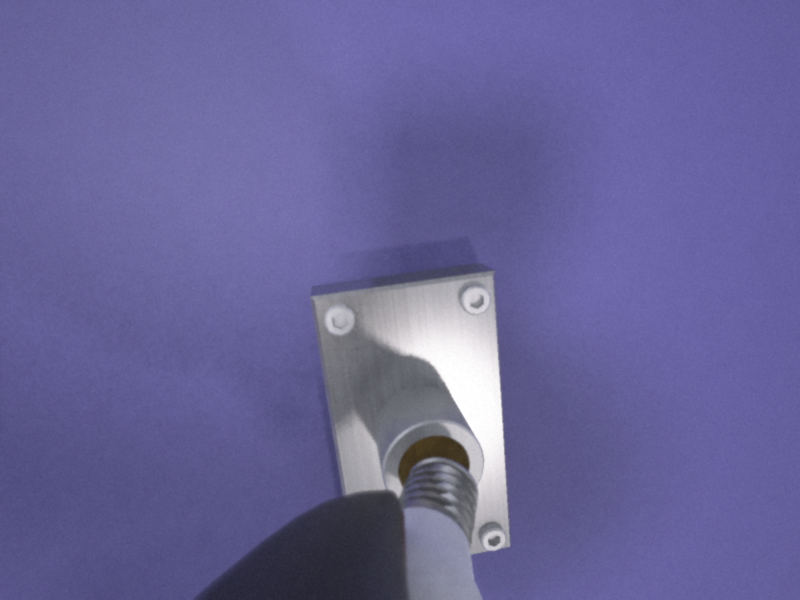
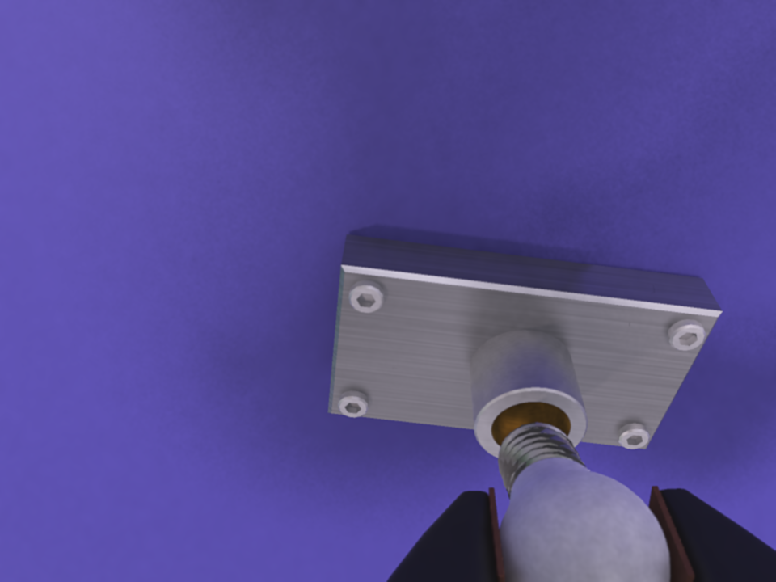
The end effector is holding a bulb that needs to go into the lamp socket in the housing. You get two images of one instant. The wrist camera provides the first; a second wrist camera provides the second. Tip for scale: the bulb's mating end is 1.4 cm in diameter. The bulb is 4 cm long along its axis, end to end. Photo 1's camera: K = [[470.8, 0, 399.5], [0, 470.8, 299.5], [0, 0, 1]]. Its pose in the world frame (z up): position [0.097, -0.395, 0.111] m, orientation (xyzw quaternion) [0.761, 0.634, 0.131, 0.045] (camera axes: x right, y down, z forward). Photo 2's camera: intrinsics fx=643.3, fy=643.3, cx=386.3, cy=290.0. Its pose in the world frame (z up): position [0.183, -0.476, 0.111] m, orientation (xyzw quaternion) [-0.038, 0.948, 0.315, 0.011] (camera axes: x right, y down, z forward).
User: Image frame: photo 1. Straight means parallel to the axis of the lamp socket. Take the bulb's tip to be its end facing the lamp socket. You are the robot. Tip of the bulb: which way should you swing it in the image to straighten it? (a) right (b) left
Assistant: b

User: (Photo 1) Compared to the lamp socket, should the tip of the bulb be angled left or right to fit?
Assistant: Left.
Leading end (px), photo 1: (442, 487)
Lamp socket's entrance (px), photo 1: (434, 468)
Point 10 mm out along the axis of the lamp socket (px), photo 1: (446, 500)
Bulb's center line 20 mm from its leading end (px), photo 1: (417, 574)
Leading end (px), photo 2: (535, 456)
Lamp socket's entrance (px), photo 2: (530, 429)
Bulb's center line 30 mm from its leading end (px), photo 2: (583, 561)
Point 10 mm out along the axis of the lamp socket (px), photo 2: (538, 473)
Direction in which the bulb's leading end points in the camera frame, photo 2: [0.01, -0.22, 0.98]
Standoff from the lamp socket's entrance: 6.2 mm
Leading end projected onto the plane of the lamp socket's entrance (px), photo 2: (530, 429)
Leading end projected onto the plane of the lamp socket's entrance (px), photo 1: (435, 468)

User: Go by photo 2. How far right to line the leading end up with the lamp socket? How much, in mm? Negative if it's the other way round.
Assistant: +0.1

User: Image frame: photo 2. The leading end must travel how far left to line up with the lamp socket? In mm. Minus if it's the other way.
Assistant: -0.1
